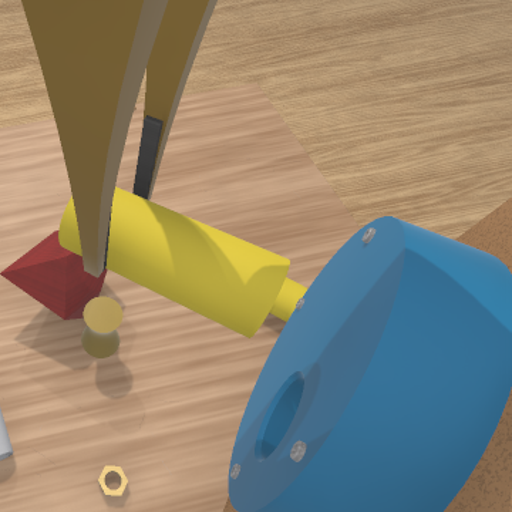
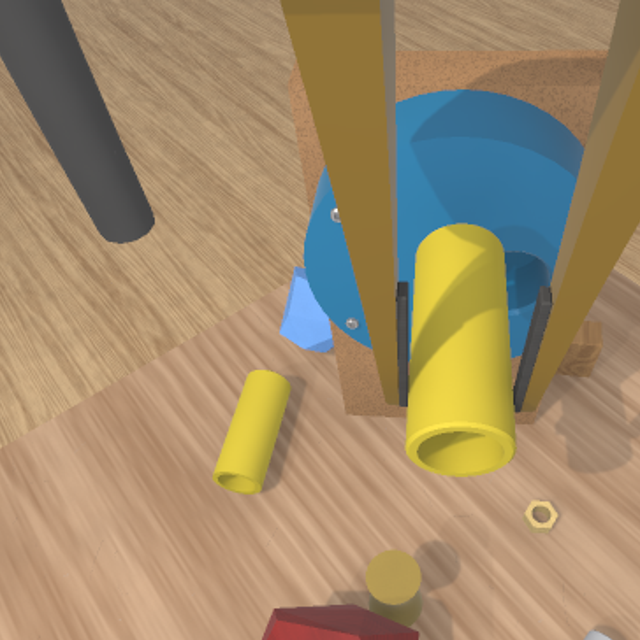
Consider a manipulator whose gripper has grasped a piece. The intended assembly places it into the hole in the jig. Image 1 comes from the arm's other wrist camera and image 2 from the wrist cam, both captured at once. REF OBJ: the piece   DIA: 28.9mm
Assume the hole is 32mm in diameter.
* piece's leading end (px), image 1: (268, 298)
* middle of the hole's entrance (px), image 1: (278, 415)
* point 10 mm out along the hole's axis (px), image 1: (250, 399)
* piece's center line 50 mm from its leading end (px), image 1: (131, 236)
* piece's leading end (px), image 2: (459, 259)
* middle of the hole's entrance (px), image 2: (507, 285)
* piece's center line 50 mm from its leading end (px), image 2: (459, 382)
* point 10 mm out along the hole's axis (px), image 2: (508, 304)
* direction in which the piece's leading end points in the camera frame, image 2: [0.07, -0.85, 0.52]
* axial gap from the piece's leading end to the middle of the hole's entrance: 0.0229 m
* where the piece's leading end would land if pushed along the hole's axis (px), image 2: (460, 214)
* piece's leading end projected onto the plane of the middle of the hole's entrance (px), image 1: (340, 333)

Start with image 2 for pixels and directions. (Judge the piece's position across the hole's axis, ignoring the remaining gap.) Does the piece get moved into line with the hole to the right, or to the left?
right

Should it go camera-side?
No.

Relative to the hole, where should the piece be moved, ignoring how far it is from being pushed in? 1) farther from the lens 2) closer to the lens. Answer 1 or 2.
1

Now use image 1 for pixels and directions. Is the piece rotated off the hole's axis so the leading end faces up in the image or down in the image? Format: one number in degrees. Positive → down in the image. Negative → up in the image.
-1
